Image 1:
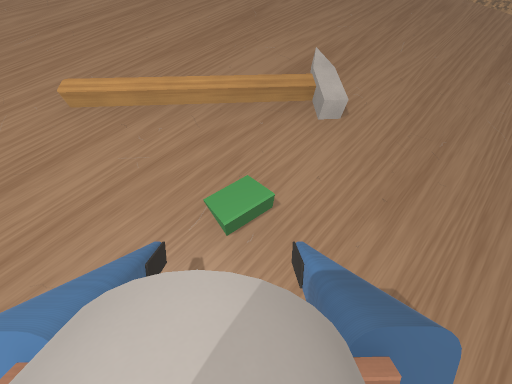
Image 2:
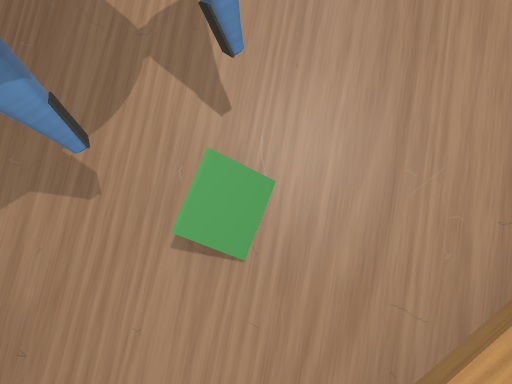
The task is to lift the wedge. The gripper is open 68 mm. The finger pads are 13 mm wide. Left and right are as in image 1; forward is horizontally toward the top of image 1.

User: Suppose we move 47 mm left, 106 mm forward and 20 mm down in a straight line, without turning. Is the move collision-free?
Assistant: Yes.
